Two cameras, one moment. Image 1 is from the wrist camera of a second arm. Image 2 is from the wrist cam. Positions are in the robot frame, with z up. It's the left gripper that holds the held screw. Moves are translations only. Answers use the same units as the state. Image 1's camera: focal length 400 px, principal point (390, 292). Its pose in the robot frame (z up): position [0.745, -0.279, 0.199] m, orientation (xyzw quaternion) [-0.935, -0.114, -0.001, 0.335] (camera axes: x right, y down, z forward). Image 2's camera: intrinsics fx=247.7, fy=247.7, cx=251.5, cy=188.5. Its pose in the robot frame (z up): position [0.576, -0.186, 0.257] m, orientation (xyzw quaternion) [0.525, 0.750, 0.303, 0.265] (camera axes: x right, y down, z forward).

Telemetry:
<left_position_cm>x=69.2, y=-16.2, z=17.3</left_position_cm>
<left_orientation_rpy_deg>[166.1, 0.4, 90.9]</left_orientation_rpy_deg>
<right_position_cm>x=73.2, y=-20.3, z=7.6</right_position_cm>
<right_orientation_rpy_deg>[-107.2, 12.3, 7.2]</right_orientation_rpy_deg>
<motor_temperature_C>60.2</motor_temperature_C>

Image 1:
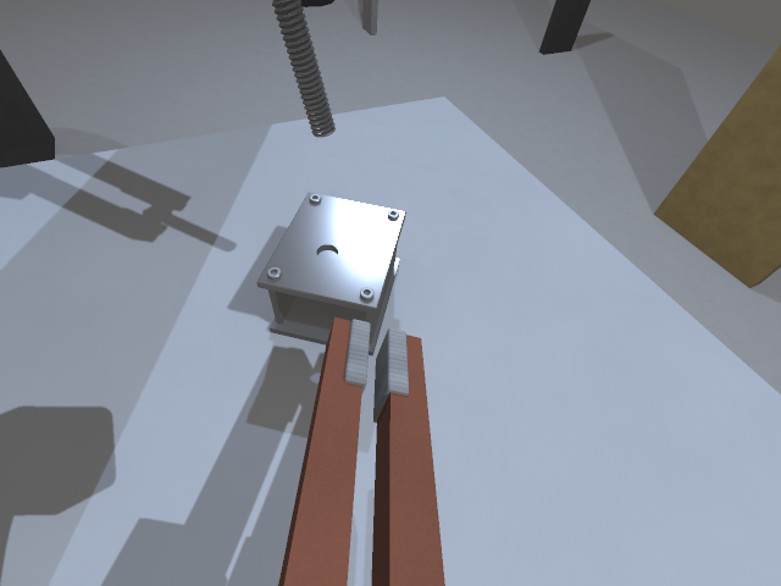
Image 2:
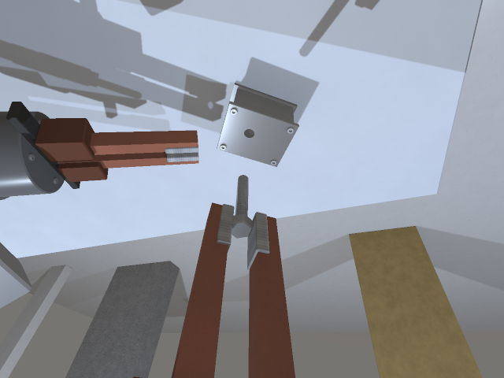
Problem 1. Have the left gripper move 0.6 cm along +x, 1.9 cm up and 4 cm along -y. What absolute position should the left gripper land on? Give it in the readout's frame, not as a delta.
x=69.8, y=-20.2, z=19.2
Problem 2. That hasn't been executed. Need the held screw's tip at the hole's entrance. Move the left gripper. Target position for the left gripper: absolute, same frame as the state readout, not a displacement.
x=69.1, y=-16.3, z=11.8
